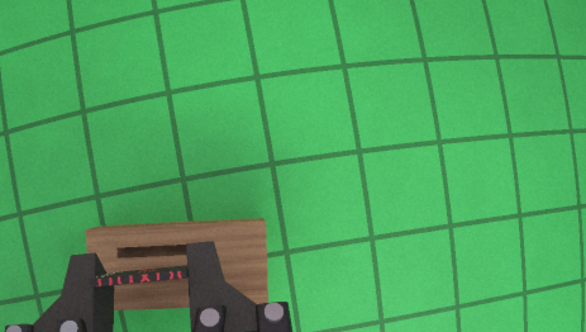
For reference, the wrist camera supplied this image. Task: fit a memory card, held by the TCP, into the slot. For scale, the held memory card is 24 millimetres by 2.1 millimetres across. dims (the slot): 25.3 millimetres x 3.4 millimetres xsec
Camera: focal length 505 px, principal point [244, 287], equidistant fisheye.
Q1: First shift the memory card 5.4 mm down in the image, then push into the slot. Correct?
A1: Not yet. That move goes the wrong way. Tilt the memory card's tail end 6° down in the image, pivoting on its leading end. Roll it 3° clockwise, as seen from its tail end. Move the memory card 5.4 mm up in the image. Then slide it straight in.
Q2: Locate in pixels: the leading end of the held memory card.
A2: [153, 271]
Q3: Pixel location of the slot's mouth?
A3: [155, 251]
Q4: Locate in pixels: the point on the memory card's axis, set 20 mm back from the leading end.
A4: [144, 275]
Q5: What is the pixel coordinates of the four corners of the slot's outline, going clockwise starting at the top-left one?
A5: [116, 247], [194, 244], [195, 254], [117, 258]
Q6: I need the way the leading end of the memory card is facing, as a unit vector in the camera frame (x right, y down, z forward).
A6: [-0.05, -0.08, 1.00]
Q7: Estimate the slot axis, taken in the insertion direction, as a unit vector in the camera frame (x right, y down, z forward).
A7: [-0.02, -0.19, 0.98]
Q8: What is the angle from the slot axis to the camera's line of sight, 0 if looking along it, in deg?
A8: 11
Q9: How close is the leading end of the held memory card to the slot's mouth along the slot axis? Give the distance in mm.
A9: Can't tell exactly from nearly end-on: about 0 to 13 mm. A side view would help.
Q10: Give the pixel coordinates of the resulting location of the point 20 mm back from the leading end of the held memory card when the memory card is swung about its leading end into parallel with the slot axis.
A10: [142, 283]
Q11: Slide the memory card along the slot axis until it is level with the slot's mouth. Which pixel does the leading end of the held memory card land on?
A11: [157, 268]
